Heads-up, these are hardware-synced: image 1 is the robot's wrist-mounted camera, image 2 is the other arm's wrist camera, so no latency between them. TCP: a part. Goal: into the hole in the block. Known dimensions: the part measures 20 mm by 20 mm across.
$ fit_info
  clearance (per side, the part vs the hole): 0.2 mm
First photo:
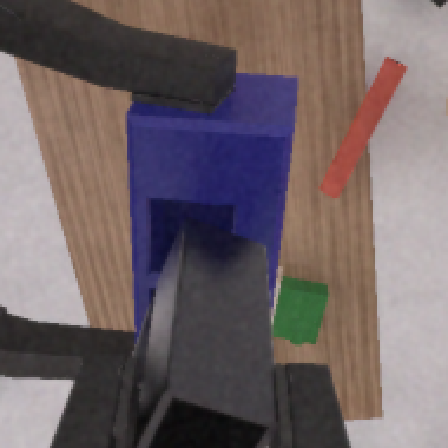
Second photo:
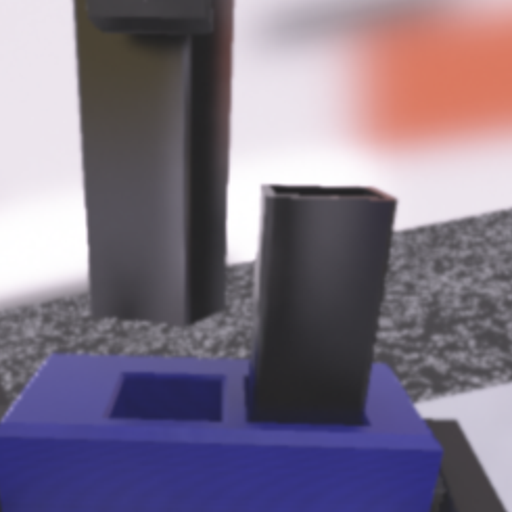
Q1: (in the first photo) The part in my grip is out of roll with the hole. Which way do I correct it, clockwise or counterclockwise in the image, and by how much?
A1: Counterclockwise, by 19.9°.
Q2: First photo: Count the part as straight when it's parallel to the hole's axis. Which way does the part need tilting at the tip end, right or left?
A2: Right
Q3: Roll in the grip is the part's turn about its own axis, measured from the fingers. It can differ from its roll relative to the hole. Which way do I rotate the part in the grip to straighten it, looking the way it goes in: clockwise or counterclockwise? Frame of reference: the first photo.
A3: counterclockwise
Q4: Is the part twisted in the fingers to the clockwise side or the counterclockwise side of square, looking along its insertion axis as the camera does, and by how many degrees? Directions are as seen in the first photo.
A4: the clockwise side, 19.9 degrees
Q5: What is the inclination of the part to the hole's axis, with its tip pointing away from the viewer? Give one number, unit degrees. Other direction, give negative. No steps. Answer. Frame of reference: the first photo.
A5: +1.3
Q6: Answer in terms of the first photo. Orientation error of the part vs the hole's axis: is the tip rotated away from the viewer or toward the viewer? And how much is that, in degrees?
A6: Away, 1.3 degrees
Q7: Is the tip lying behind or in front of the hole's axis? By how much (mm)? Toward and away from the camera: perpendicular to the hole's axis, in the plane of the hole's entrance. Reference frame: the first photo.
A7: In front, 3.3 mm
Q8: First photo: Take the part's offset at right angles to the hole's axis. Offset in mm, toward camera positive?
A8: 3.3 mm
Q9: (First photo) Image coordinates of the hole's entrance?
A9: (190, 242)
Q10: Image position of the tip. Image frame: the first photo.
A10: (210, 267)
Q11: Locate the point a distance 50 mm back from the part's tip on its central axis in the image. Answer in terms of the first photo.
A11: (203, 417)
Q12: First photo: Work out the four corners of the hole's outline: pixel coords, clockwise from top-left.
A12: (149, 200), (234, 207), (229, 281), (150, 273)
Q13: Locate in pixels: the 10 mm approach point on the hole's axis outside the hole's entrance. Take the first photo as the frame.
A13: (184, 263)
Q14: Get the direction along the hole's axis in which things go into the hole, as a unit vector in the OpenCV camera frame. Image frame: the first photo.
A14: [0.14, -0.67, 0.73]
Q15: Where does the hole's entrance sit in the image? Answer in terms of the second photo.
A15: (169, 394)
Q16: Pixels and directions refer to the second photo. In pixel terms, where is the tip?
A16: (160, 311)
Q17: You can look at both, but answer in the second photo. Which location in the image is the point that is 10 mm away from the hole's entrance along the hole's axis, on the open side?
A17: (169, 344)
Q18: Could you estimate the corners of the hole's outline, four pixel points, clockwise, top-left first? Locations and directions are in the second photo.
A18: (124, 373), (222, 376), (222, 419), (107, 416)
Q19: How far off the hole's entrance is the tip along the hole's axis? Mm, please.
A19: 14.3 mm
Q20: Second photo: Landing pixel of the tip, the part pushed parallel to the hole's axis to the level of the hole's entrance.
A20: (161, 381)
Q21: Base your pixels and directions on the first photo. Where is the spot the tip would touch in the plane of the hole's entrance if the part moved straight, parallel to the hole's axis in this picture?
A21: (217, 236)
